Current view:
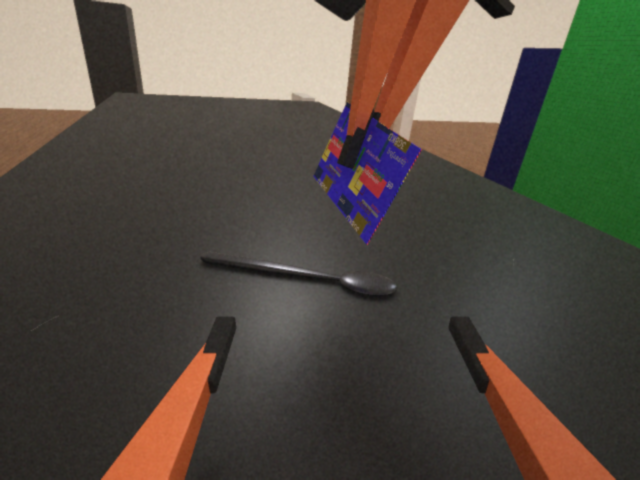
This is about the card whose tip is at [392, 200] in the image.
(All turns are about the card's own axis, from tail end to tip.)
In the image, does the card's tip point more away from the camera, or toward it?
Toward
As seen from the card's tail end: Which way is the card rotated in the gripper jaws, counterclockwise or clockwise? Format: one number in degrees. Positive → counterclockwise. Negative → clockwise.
-3
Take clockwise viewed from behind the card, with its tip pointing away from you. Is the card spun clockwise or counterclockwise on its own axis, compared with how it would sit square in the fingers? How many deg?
3 deg clockwise
